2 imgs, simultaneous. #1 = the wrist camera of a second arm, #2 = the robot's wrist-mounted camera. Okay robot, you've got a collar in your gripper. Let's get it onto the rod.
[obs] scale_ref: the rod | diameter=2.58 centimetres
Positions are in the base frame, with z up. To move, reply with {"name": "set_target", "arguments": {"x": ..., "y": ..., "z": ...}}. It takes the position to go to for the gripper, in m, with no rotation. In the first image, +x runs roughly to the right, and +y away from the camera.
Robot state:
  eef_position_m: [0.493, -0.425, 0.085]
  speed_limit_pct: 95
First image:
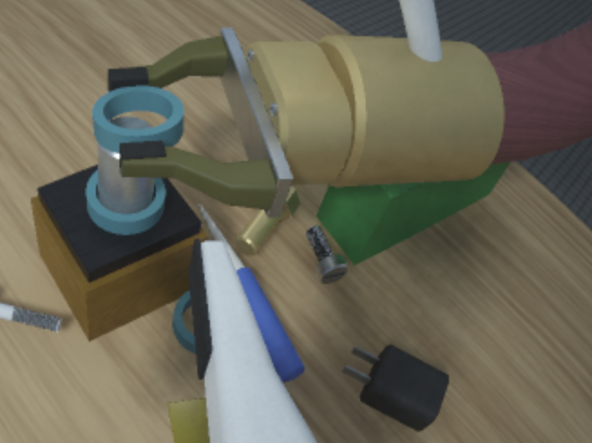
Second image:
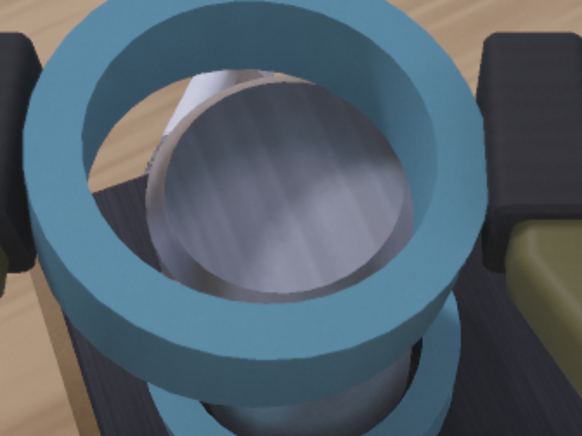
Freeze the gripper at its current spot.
{"name": "set_target", "arguments": {"x": 0.493, "y": -0.425, "z": 0.085}}
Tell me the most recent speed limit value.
95%
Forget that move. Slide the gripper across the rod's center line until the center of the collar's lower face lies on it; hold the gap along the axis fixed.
{"name": "set_target", "arguments": {"x": 0.488, "y": -0.424, "z": 0.085}}
